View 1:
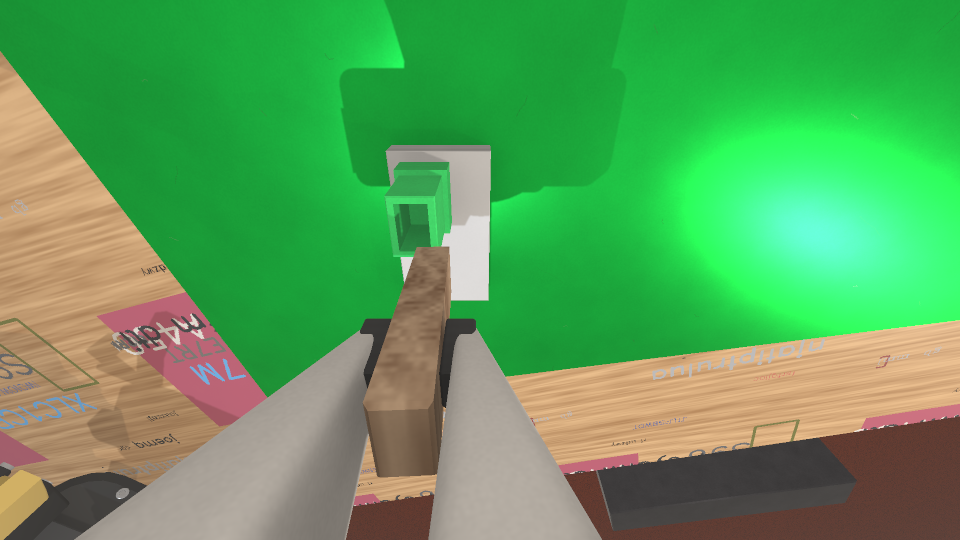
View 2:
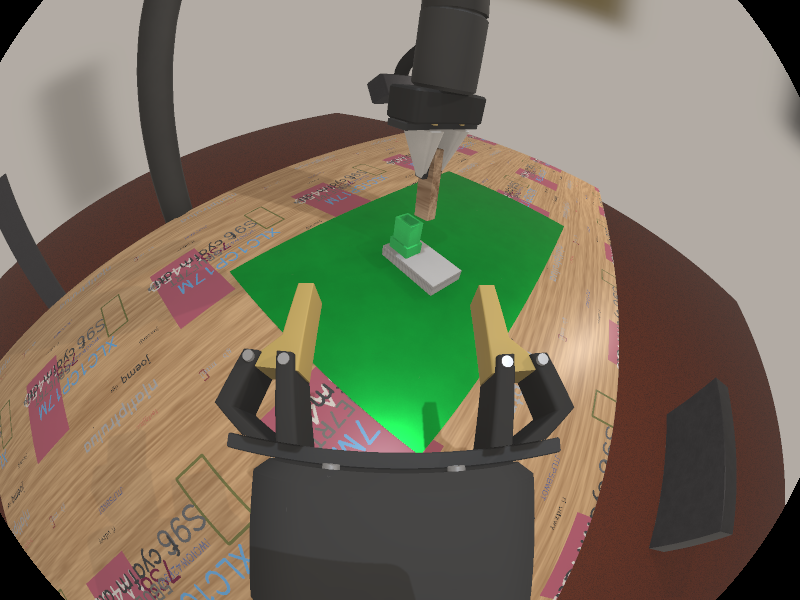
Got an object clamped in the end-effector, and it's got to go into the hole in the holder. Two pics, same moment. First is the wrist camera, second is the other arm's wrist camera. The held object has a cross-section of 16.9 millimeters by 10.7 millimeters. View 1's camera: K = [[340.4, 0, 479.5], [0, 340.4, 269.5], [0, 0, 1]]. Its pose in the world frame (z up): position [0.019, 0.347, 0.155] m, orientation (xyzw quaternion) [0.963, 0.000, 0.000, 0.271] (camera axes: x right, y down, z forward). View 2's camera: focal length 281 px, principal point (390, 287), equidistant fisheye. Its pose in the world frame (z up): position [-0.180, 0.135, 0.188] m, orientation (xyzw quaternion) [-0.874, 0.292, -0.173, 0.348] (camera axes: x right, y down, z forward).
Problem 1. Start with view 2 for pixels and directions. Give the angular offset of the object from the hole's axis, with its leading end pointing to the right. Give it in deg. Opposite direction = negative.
+3

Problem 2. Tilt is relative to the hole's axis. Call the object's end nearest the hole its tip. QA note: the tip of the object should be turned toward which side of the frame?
Left

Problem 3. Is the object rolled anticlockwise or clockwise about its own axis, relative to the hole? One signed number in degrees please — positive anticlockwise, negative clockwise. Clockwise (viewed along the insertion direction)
0

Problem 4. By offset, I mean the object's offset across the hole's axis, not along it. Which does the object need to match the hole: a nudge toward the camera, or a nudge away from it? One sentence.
It needs a nudge away from the camera.

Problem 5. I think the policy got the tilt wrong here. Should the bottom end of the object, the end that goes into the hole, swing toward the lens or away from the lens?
away

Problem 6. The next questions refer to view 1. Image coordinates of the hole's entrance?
(412, 228)

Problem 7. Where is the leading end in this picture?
(434, 269)

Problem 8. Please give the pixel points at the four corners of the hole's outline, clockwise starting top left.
(392, 204), (427, 204), (431, 251), (399, 251)

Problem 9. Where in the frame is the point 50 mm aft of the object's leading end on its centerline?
(416, 368)

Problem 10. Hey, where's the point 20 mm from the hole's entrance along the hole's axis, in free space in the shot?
(401, 257)

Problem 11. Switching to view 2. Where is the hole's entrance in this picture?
(409, 219)

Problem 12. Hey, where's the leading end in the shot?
(424, 217)

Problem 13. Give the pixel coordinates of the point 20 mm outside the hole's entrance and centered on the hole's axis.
(412, 201)

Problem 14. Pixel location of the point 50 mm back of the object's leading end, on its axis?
(430, 167)

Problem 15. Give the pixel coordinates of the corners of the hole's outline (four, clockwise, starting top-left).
(399, 217), (407, 214), (419, 222), (411, 225)

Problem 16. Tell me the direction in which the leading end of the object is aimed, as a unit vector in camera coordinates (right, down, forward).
[-0.06, 0.79, 0.61]

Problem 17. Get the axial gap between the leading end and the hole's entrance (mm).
7 mm

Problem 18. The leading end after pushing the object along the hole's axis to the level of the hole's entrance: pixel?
(423, 223)

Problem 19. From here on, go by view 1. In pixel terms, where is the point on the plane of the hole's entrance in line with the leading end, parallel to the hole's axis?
(436, 259)

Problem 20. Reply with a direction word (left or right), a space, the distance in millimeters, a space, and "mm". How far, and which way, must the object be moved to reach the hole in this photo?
left 11 mm

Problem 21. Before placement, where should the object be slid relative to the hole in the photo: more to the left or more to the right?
It should be slid more to the left.
